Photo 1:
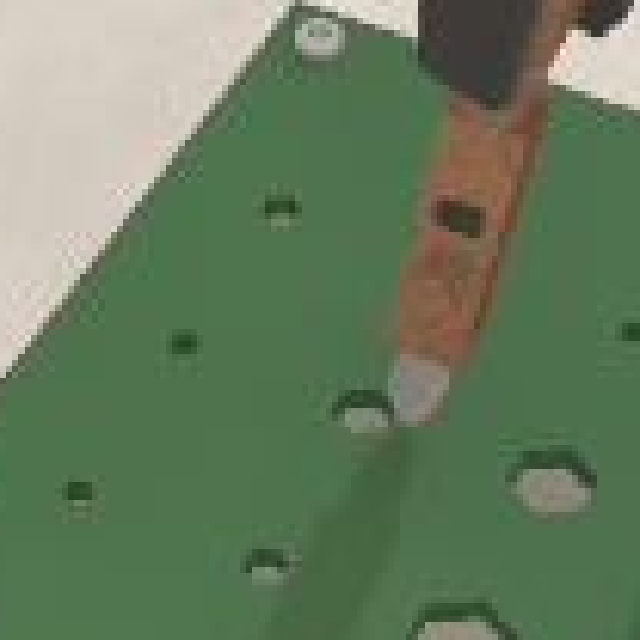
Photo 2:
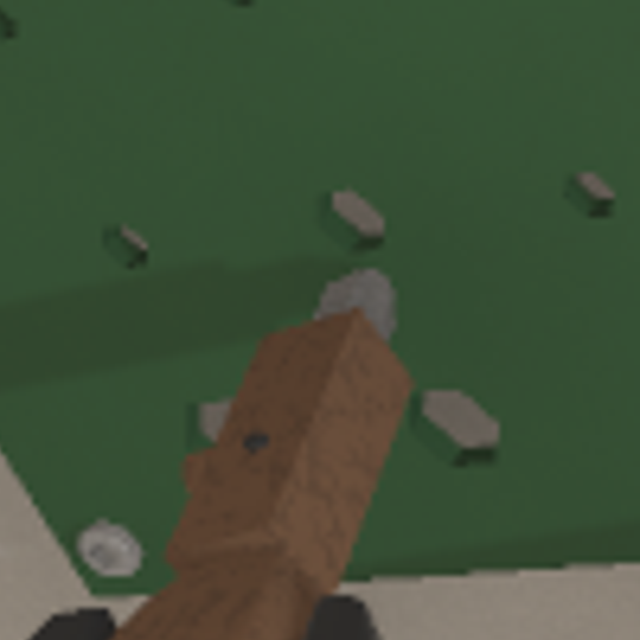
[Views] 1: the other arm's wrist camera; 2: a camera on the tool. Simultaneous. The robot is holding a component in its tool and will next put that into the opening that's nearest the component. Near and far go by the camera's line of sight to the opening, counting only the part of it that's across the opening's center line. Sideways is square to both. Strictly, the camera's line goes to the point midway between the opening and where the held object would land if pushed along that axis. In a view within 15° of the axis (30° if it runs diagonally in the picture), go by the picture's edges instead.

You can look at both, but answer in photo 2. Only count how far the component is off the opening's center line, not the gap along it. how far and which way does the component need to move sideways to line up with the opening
4 mm left
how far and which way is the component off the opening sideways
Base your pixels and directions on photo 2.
4 mm right
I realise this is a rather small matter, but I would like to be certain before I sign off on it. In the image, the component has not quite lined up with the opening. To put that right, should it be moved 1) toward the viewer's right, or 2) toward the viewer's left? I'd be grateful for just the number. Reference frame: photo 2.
2
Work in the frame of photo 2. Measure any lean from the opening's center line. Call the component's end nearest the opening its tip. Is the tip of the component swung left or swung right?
It's swung left.
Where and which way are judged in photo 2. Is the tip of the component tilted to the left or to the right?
The tip is tilted to the left.
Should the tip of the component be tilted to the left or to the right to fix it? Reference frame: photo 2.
The tip should be tilted to the right.
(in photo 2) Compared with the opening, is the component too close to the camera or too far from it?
Too far
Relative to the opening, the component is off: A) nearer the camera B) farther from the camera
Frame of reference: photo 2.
B
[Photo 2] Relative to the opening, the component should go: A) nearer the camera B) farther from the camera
A
